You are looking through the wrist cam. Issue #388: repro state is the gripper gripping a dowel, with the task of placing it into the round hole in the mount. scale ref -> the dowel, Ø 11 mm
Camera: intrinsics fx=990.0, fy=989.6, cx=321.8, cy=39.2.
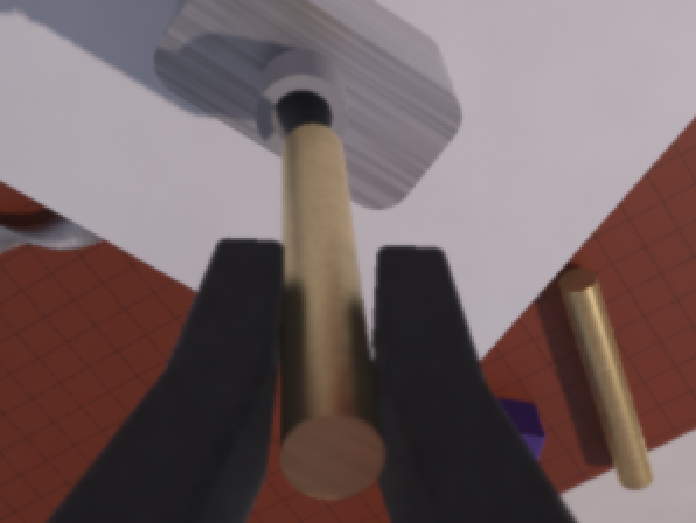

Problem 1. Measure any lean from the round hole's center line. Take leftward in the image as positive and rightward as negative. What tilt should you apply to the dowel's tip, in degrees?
-2°
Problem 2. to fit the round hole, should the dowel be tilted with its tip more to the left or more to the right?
right
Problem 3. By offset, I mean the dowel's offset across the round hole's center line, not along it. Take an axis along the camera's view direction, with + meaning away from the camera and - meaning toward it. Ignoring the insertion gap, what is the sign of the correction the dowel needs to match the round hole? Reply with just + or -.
-
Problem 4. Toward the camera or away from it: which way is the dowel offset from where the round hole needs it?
Away
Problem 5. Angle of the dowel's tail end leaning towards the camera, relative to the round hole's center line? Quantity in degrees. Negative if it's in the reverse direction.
1
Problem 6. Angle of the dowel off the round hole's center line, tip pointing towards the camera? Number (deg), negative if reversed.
-1
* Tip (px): [312, 152]
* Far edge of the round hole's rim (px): [301, 145]
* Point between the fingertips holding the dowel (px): [329, 294]
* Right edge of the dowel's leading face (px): [343, 152]
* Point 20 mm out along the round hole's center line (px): [300, 167]
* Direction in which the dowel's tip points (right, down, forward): [-0.04, -0.32, 0.95]
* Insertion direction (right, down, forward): [-0.01, -0.34, 0.94]
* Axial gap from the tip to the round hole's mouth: 9.5 mm
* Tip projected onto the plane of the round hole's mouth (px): [312, 130]
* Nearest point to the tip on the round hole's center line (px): [301, 139]
